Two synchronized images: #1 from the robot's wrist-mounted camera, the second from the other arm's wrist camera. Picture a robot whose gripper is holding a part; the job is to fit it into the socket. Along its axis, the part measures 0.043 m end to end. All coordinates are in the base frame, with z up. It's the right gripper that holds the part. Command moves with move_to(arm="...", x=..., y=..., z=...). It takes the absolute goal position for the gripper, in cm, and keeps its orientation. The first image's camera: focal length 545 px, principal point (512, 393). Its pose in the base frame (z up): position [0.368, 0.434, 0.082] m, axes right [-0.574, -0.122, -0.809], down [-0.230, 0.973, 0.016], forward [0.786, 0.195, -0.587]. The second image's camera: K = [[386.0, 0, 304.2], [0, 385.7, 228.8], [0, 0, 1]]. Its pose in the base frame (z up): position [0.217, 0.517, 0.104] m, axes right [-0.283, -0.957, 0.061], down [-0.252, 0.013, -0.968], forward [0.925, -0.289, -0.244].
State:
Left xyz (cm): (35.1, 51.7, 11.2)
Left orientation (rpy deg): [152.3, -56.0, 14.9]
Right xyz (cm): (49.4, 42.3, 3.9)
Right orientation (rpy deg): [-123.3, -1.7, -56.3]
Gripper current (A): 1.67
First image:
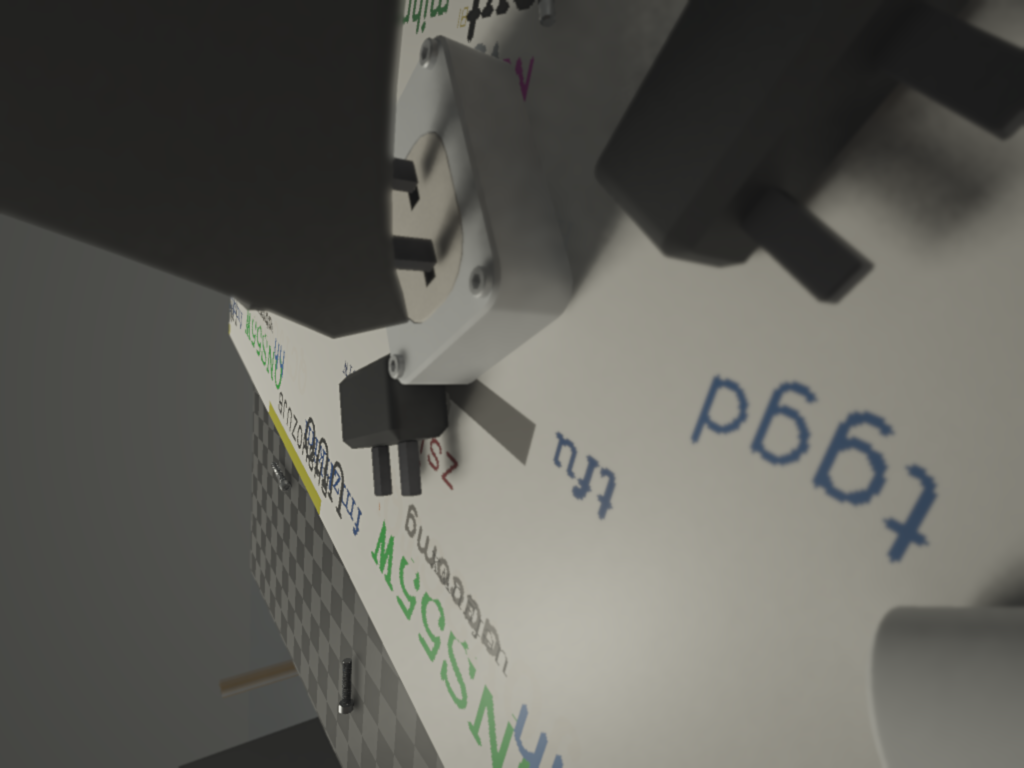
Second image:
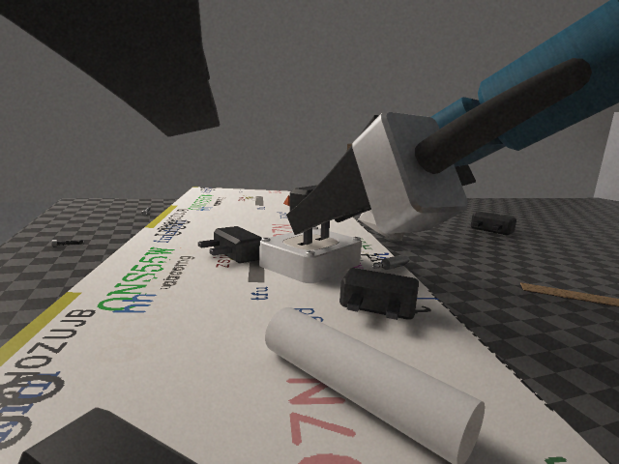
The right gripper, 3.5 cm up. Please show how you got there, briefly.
Now at (49.4, 42.3, 3.9)
Move by (0.0, 0.0, 3.5)
x: 49.4 + 0.0 = 49.4
y: 42.3 + 0.0 = 42.3
z: 3.9 + 3.5 = 7.4
Answer: move_to(arm="right", x=49.4, y=42.3, z=7.4)

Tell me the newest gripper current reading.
1.67 A
